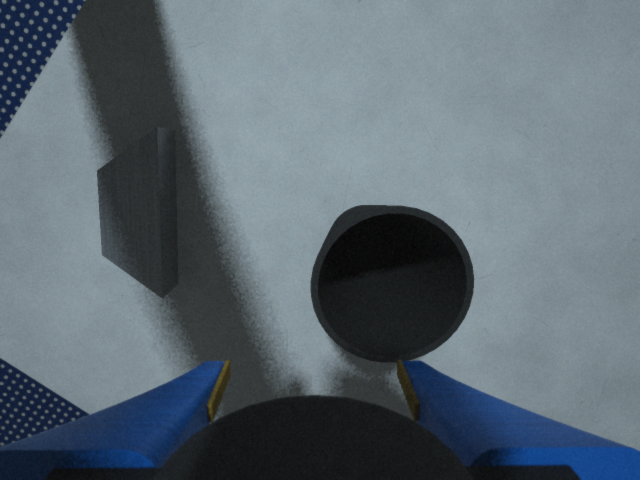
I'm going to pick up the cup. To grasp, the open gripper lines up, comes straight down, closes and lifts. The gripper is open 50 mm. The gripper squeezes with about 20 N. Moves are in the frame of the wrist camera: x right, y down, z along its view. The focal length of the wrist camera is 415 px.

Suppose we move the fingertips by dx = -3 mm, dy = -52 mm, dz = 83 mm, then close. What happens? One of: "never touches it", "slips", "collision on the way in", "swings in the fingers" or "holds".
collision on the way in

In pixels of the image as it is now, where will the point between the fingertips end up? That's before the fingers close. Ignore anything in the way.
[309, 212]

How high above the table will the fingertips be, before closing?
84 mm

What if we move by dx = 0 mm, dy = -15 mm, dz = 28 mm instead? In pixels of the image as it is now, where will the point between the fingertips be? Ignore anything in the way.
[315, 303]

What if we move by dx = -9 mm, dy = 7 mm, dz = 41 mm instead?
[292, 353]

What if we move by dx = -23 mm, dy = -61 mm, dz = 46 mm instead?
[260, 185]

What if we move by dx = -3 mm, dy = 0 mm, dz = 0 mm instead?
[302, 367]

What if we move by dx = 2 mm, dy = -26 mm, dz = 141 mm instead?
[320, 258]

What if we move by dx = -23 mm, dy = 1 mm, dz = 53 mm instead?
[262, 331]

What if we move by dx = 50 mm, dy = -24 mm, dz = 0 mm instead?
[478, 288]
